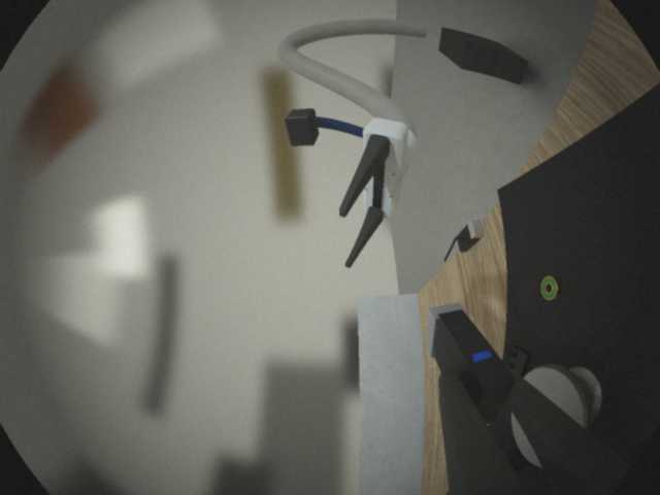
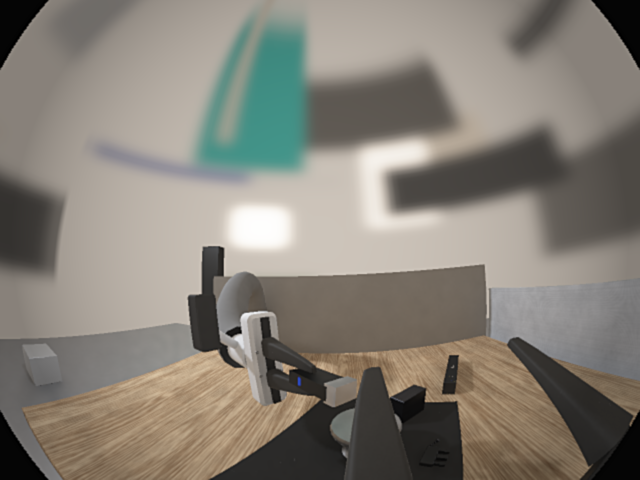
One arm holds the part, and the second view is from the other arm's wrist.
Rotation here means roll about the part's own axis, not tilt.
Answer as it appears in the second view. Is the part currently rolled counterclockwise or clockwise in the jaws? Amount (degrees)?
clockwise, 8°
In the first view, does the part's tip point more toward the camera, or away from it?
away
